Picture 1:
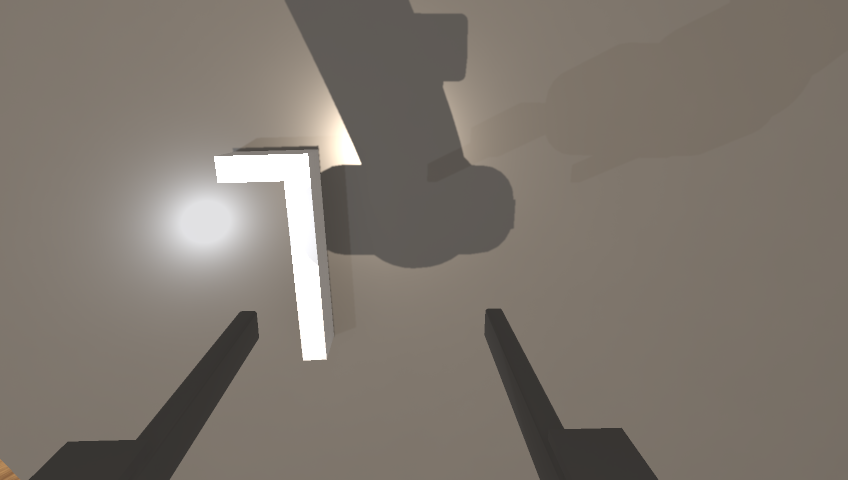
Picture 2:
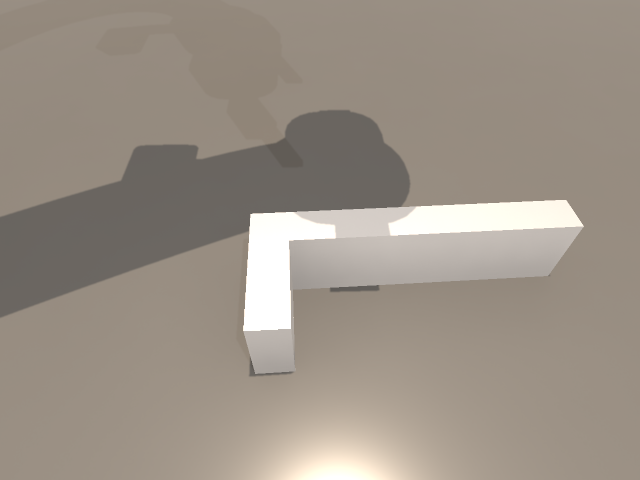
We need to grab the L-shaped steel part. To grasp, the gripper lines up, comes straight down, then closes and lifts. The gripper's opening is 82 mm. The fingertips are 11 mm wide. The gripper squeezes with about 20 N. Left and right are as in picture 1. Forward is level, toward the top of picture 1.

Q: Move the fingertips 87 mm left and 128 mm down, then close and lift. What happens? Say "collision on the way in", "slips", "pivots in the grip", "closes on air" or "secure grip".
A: collision on the way in

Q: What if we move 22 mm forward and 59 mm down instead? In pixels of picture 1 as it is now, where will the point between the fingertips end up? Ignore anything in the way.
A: [378, 225]

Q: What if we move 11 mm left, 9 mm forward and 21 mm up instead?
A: [332, 325]
